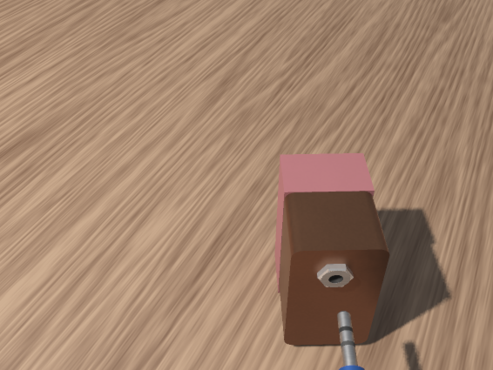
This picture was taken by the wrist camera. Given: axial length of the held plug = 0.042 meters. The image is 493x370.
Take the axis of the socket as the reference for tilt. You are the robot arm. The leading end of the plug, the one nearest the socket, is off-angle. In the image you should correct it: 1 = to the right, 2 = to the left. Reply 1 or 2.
2
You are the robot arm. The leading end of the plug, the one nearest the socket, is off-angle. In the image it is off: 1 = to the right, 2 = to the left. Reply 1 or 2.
1
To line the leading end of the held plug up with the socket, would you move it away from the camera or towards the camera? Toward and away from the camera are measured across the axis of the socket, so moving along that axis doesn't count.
away
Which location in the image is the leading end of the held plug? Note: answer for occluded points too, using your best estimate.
(343, 313)
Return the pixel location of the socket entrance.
(335, 279)
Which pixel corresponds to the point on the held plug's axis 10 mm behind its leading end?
(349, 353)
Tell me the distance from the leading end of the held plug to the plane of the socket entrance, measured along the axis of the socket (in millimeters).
10 mm
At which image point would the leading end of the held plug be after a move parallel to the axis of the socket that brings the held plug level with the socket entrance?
(336, 276)
